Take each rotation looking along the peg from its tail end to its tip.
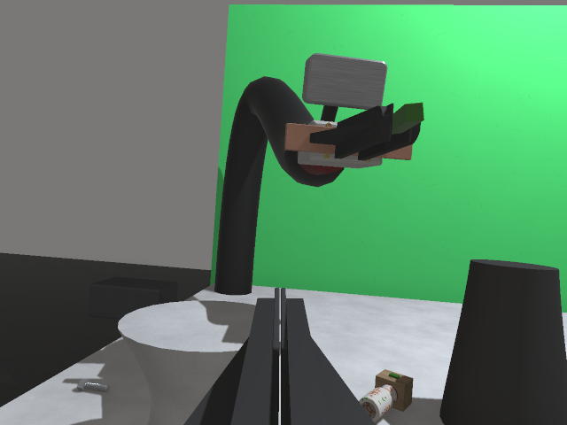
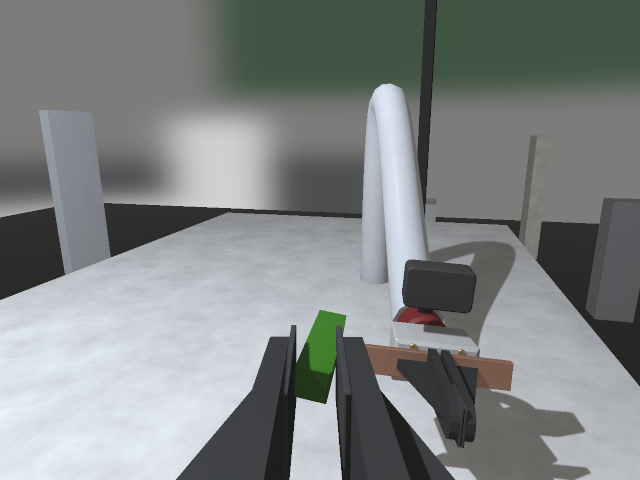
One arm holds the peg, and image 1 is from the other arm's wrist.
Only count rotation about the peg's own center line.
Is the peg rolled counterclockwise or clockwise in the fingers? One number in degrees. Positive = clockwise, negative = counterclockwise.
9

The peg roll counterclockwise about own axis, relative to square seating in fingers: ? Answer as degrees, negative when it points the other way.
-9

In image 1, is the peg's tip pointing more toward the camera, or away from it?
toward

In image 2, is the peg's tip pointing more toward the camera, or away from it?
away
